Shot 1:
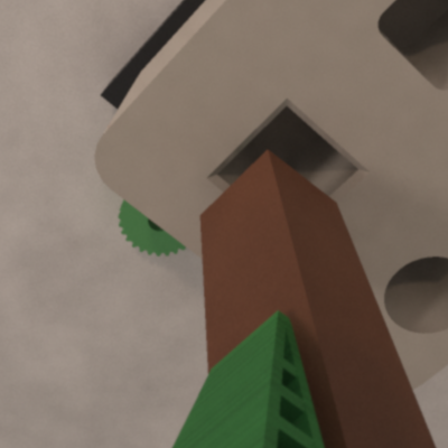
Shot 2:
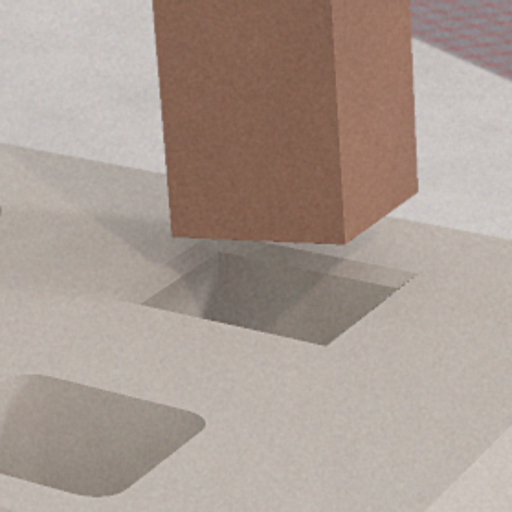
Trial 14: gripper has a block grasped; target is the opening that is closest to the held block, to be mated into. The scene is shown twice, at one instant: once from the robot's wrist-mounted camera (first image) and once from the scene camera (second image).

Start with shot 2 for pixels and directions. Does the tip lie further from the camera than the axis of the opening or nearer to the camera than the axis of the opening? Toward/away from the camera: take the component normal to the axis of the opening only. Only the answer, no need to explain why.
Further

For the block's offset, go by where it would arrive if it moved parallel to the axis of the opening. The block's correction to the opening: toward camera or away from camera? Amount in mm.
Toward camera, 7.1 mm.

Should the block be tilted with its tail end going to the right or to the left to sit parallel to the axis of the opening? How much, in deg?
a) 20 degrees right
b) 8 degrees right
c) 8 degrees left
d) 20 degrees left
b

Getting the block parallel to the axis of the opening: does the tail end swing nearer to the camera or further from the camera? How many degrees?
Nearer, 4 degrees
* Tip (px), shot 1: [269, 208]
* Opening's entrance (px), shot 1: [288, 175]
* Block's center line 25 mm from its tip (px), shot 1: [284, 274]
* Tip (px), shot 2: [295, 214]
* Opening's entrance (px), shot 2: [266, 285]
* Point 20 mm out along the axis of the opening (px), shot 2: [277, 147]
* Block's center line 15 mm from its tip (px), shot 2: [289, 109]
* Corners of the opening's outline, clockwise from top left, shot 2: [131, 296], [220, 238], [399, 275], [318, 338]
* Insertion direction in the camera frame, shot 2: [0.01, 0.90, 0.44]
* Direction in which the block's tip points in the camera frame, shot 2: [0.14, 0.92, 0.36]
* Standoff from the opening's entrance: 8.1 mm
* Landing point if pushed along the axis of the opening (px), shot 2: [291, 269]
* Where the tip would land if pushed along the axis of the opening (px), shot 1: [268, 193]

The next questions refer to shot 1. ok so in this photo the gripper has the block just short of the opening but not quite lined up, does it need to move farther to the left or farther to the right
farther to the right
